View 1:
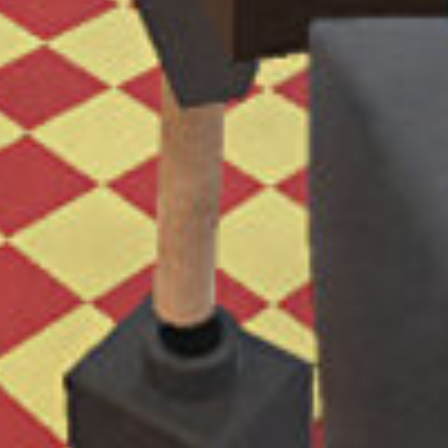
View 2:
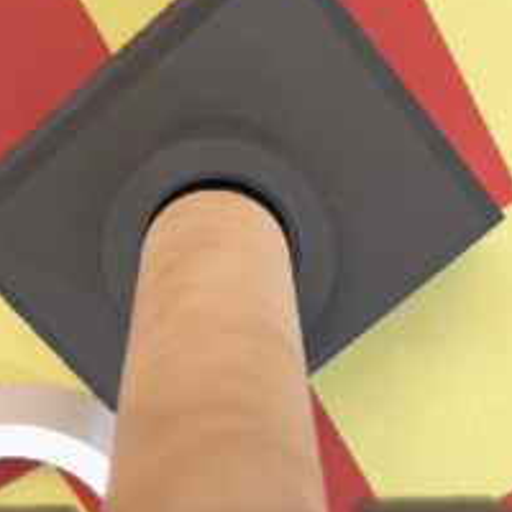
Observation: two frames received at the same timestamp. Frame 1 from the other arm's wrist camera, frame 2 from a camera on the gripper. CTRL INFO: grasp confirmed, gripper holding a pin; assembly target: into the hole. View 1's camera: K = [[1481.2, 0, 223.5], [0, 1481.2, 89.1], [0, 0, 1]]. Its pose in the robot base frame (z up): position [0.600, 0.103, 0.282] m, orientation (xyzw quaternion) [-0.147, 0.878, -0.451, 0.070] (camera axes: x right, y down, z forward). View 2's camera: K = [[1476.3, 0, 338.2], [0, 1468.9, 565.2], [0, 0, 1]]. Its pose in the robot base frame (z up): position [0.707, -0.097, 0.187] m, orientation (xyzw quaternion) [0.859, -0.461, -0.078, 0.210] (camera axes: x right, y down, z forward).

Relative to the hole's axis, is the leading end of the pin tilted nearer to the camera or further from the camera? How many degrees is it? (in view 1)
1° nearer
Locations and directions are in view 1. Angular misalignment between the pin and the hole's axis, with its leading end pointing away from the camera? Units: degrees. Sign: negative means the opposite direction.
-1
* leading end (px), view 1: (184, 304)
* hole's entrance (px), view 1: (191, 333)
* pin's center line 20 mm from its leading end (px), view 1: (187, 231)
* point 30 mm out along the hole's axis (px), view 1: (190, 227)
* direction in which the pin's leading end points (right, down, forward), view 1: [-0.05, 0.82, 0.56]
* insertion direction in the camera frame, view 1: [-0.01, 0.81, 0.58]
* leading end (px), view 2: (216, 263)
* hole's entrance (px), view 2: (217, 256)
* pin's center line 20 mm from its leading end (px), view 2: (215, 341)
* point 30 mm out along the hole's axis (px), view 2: (211, 354)
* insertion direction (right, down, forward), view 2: [-0.06, -0.43, 0.90]
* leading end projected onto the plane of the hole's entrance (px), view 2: (217, 239)
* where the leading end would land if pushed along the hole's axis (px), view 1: (184, 334)
